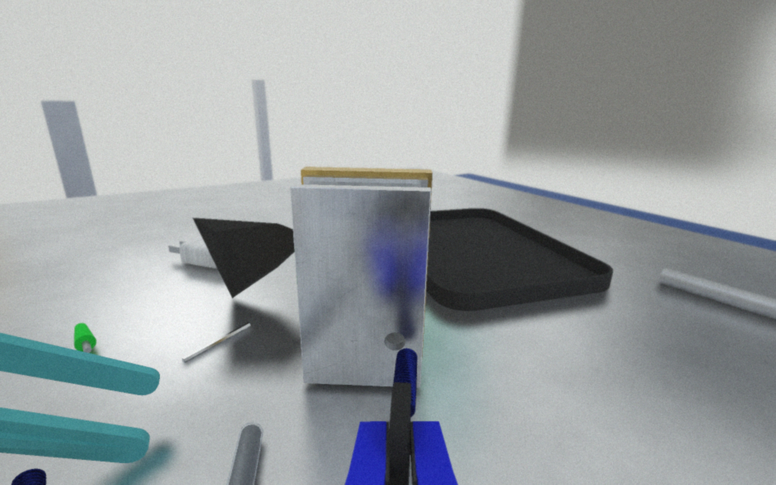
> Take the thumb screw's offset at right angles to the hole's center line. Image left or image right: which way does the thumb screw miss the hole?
Image right
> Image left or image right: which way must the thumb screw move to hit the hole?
Image left
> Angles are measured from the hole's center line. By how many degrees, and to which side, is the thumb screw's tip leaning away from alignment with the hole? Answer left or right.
3 degrees, right
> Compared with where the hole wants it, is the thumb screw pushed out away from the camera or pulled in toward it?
Pushed out
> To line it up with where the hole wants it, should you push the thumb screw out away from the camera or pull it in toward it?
Pull in
